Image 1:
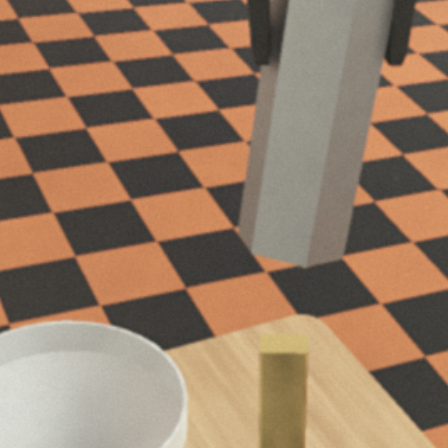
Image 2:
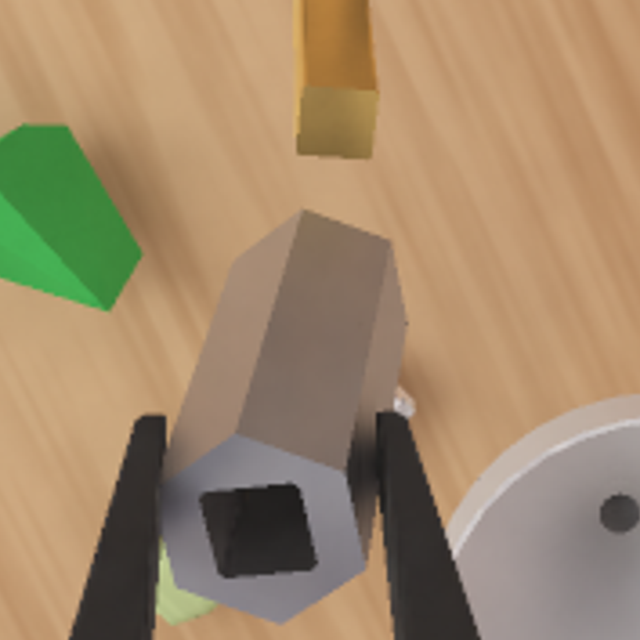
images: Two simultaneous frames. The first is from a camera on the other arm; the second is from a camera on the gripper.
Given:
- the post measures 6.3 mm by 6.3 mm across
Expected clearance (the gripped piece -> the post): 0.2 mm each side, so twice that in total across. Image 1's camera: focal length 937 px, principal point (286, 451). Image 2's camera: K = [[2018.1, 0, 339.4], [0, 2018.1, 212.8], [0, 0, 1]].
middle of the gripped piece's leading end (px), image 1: (289, 246)
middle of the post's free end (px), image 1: (283, 343)
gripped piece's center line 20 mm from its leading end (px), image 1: (316, 94)
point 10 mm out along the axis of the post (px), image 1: (285, 269)
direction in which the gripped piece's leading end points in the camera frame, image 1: [-0.16, 0.84, 0.52]
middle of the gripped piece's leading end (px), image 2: (321, 290)
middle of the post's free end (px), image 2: (337, 123)
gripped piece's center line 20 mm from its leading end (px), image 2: (288, 417)
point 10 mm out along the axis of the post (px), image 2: (340, 179)
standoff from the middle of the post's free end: 0.0098 m
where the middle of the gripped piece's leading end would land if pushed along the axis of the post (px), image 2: (318, 230)
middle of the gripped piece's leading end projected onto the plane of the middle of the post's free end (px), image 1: (288, 315)

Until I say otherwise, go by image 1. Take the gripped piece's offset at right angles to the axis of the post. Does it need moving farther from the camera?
No.

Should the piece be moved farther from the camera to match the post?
No

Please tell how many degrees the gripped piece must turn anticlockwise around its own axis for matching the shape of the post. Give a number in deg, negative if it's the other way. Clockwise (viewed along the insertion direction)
-17

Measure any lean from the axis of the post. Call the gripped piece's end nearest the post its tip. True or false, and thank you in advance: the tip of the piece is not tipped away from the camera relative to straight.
False

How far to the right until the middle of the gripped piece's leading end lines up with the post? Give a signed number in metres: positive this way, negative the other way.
-0.0005

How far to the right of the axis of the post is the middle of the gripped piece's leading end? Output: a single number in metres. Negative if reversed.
0.0005

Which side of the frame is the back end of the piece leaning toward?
Right

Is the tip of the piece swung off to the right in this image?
No.

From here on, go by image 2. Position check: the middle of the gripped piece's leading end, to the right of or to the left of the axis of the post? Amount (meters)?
0.0020 m left

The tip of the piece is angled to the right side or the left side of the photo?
It is angled to the right side.

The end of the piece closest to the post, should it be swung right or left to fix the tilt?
It should be swung left.
